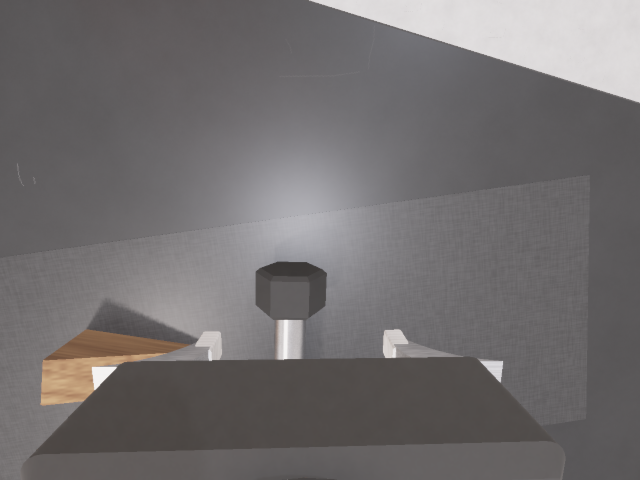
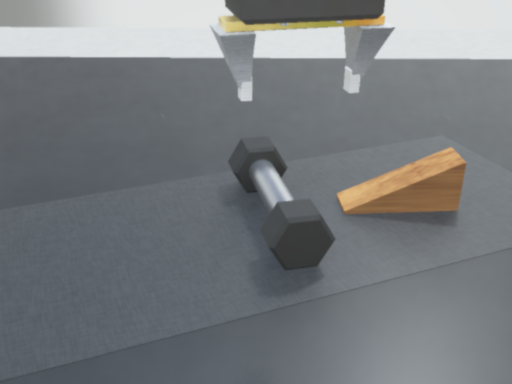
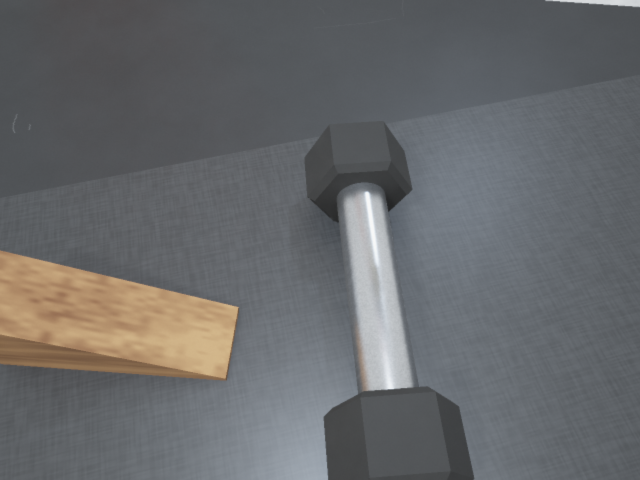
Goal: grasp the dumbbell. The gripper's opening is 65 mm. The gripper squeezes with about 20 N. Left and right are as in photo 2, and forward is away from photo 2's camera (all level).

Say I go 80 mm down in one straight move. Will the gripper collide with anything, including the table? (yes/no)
no
